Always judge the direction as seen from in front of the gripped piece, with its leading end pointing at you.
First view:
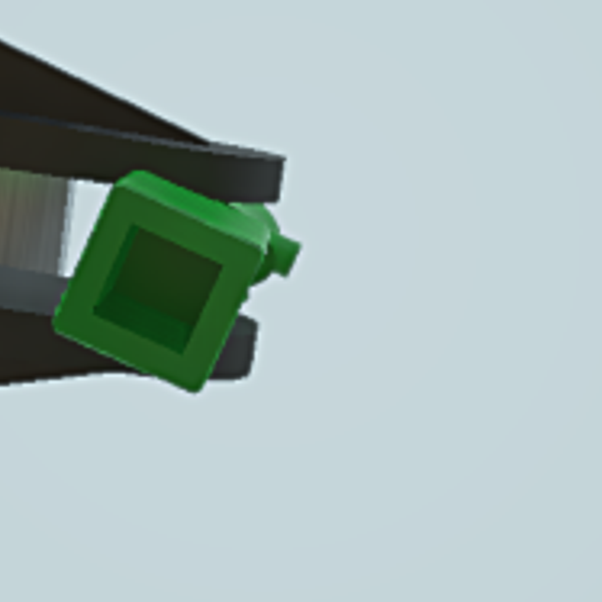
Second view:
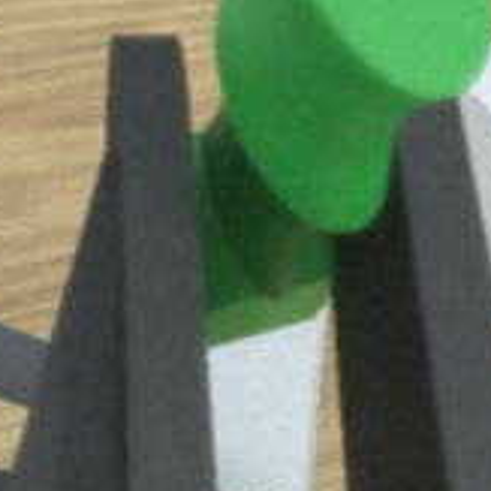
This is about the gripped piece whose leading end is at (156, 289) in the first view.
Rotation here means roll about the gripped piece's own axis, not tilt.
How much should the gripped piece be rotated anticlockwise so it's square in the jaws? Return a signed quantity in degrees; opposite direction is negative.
16
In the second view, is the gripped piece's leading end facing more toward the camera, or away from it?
away
